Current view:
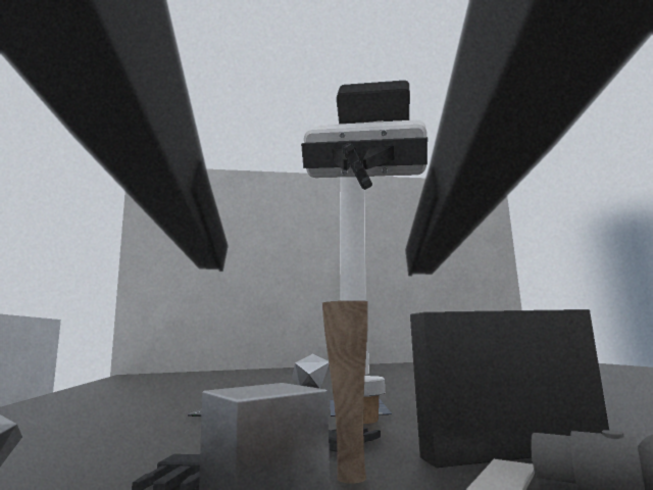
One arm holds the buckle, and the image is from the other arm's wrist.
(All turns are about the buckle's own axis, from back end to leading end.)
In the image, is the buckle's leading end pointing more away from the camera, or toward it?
toward

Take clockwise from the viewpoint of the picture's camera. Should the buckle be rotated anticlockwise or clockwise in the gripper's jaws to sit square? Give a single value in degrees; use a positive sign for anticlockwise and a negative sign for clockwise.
-27
